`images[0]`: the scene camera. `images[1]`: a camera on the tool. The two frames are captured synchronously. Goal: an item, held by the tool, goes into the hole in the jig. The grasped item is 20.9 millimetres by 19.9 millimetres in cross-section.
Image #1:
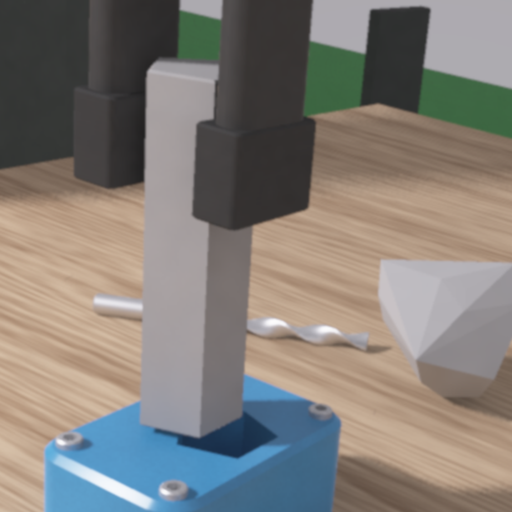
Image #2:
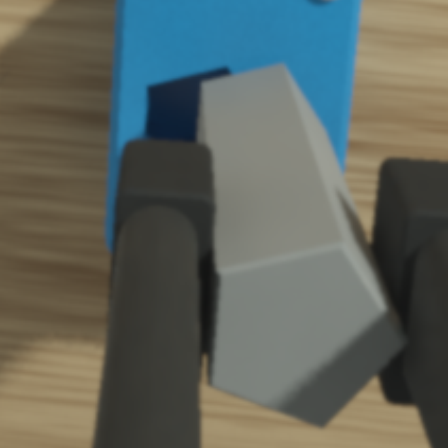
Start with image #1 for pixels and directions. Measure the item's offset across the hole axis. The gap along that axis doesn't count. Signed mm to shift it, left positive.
-8 mm
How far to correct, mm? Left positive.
-8 mm
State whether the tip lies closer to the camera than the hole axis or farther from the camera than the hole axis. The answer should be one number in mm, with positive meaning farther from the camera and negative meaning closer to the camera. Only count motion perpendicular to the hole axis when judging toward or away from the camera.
4
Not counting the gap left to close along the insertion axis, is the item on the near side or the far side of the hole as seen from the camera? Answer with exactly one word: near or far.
far
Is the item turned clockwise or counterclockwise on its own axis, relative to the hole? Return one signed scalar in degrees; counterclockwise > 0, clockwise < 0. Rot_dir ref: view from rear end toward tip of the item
0
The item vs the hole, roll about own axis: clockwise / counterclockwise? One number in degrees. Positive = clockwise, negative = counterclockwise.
0
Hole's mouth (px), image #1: (224, 432)
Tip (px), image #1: (188, 414)
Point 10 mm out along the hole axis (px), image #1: (227, 389)
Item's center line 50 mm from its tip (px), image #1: (197, 180)
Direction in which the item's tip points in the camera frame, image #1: [-0.11, 0.91, 0.39]
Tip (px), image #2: (255, 125)
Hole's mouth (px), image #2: (200, 128)
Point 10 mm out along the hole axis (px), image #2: (201, 149)
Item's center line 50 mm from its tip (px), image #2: (282, 252)
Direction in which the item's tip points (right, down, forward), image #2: [0.04, -0.24, 0.97]
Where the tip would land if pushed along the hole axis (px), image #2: (254, 121)
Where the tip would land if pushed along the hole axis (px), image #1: (187, 422)
